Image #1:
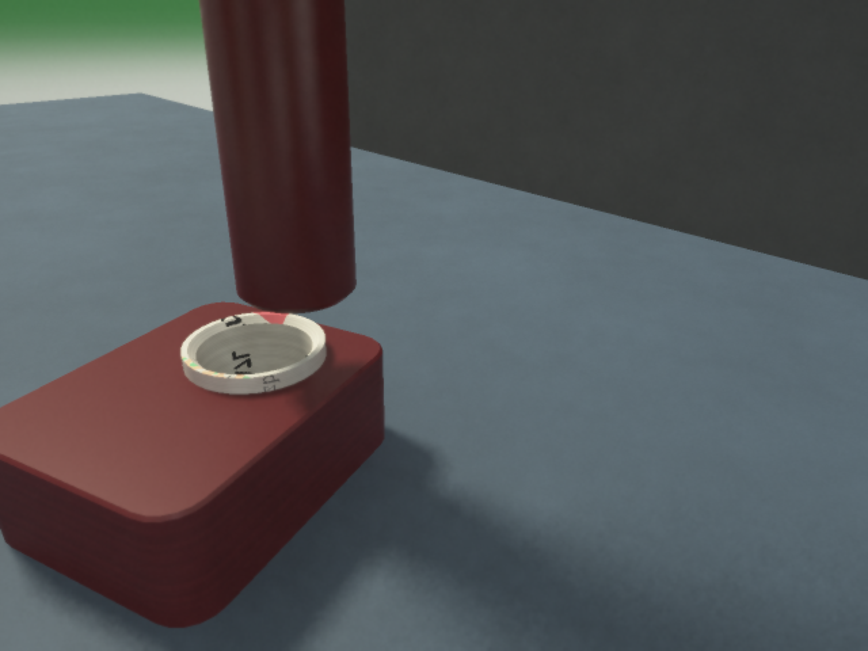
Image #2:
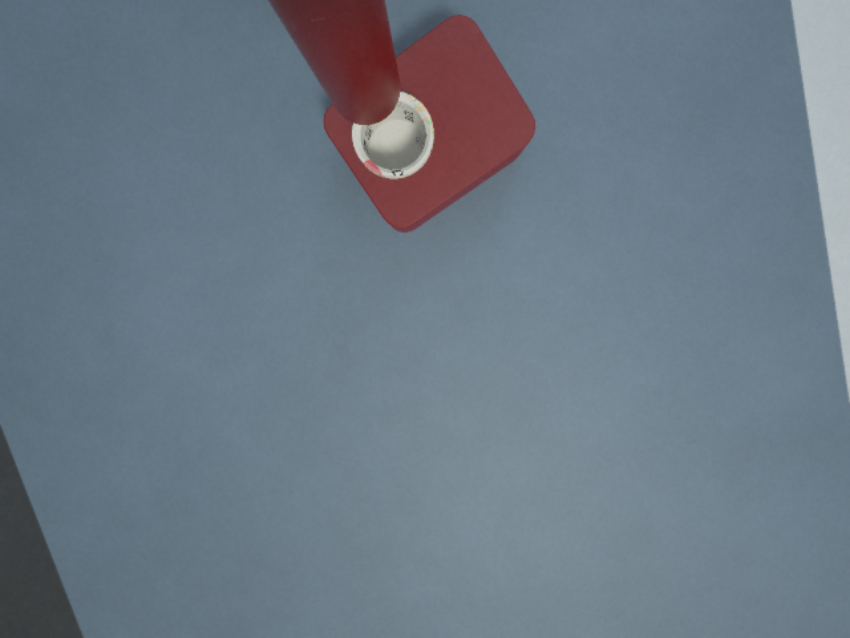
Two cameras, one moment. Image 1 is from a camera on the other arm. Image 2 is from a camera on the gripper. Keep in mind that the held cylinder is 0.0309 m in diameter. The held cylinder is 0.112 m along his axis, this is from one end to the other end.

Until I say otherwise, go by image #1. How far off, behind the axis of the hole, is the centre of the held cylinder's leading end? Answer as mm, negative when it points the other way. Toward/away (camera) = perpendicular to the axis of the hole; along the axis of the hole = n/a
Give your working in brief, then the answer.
Image #1: tip at (297, 291), hole at (254, 342)
Image #2: tip at (365, 89), hole at (392, 134)
Let g be the gap along the axis, d the offset away from image #1's camera, and s the offset to the right in image #1
s ≈ 12.9 mm
In image #1 it looks 11.7 mm out along the axis: 0.89 g + 0.46 d - 0.02 s = 11.7
In image #2 it looks 20.2 mm out along the axis: 0.31 g - 0.8 d + 0.51 s = 20.2
Solving: g = 18.5 mm, d = -9.8 mm
=> -9.8
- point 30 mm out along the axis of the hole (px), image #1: (242, 241)
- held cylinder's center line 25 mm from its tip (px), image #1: (290, 199)
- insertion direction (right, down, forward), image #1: [-0.01, 0.89, 0.45]
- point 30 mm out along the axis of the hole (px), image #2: (385, 110)
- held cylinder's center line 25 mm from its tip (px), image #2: (354, 60)
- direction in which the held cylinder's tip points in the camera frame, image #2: [0.03, -0.12, 0.99]
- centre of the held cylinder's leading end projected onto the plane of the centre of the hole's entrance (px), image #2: (372, 106)
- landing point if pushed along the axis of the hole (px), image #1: (303, 353)

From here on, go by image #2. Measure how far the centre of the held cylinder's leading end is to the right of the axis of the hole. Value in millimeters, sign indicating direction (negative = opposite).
-5.0

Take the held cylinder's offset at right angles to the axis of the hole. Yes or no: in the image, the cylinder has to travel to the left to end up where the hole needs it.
No
